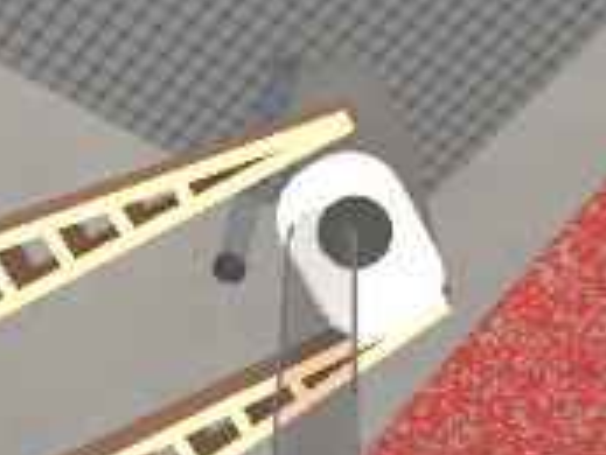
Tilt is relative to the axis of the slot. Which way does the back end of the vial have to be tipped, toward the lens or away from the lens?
Toward the lens
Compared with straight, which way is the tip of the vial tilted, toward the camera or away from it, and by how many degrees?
Toward the camera, 12°
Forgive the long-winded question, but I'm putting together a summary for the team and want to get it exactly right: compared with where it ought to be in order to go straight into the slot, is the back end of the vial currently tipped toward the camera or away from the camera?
Away
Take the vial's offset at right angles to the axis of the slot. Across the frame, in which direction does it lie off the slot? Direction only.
left
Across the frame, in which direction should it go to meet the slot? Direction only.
right
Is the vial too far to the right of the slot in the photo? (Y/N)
N
